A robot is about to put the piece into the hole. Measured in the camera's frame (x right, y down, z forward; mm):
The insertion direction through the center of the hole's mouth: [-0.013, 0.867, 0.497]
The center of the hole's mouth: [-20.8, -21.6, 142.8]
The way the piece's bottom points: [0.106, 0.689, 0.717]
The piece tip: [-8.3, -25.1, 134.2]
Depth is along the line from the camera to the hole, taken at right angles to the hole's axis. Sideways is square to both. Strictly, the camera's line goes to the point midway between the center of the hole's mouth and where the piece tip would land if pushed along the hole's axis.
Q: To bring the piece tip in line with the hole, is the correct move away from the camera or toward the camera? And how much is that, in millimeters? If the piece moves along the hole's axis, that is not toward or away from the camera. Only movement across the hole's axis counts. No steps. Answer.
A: Away, 7.0 mm
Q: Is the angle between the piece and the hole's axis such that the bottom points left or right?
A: Right
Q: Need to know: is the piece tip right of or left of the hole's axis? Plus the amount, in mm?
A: Right, 11.7 mm
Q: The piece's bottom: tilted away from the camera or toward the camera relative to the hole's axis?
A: Away
